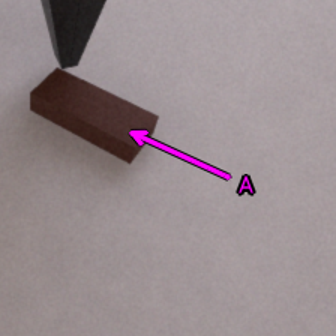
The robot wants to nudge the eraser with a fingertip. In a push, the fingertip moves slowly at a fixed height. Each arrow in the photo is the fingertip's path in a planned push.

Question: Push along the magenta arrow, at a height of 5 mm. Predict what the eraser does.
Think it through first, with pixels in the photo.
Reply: The push goes from [228, 177] to [132, 133].
In the photo, it goes mostly left.
The center of mass is at [91, 113].
The push's line passes through the center of mass.
Pushing left, through the center of mass, slides it with almost no turn.
Answer: It slides along with almost no turn.
